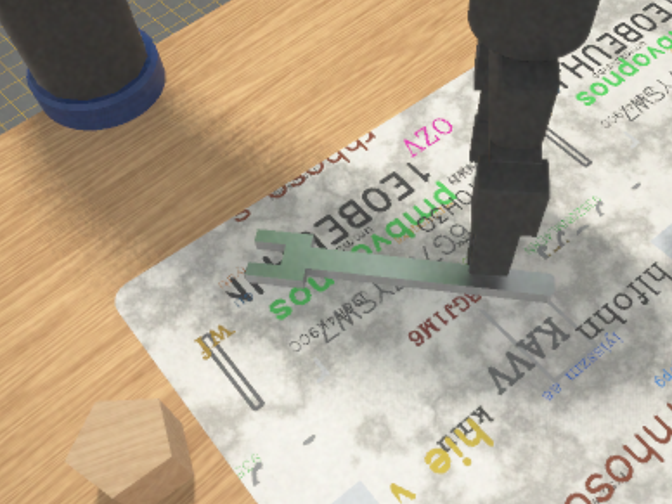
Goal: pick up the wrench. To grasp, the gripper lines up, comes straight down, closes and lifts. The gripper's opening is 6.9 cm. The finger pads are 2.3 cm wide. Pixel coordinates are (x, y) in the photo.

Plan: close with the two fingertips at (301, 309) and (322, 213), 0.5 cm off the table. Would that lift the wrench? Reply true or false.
true
